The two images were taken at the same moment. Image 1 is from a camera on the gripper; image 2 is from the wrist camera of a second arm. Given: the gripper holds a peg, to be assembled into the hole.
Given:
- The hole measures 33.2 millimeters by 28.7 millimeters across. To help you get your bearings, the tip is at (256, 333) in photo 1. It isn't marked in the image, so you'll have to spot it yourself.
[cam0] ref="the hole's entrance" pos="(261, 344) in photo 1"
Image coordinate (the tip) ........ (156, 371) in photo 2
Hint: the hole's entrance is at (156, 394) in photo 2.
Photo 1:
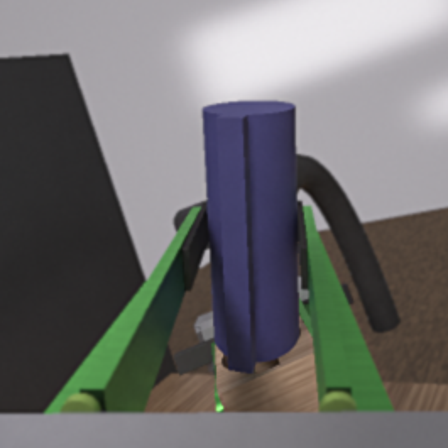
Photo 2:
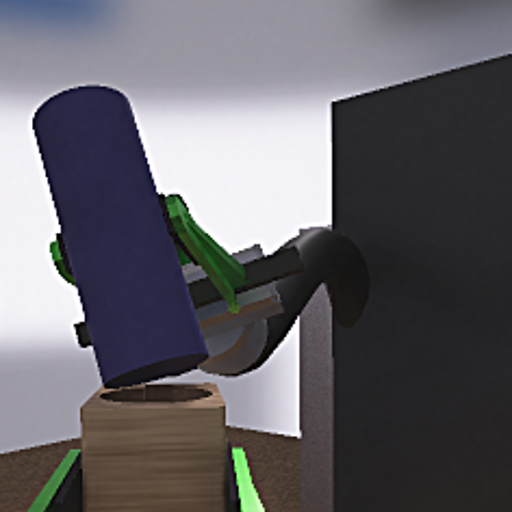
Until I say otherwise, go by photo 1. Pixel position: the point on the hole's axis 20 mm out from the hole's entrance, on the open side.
(241, 288)
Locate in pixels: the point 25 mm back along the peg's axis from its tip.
(254, 263)
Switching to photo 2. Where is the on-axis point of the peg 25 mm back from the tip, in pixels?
(131, 283)
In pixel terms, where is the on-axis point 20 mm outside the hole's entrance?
(155, 315)
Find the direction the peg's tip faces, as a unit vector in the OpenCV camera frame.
[0.29, 0.94, -0.20]
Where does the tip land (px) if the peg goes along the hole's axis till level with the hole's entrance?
(157, 392)
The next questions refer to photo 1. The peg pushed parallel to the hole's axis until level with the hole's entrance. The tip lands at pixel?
(262, 348)
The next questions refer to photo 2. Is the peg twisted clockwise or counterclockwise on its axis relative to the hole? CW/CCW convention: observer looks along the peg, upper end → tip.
clockwise
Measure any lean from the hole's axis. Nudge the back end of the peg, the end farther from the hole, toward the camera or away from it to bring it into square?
Toward the camera
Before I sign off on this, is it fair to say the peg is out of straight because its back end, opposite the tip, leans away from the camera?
Yes
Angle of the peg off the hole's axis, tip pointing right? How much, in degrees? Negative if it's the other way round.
15
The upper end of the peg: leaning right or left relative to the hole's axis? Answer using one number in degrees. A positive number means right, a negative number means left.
-15
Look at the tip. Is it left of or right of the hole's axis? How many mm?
0.2 mm right
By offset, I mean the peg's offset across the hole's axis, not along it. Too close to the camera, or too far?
Too far.
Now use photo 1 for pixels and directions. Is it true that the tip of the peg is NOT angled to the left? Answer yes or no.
no
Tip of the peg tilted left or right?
Left
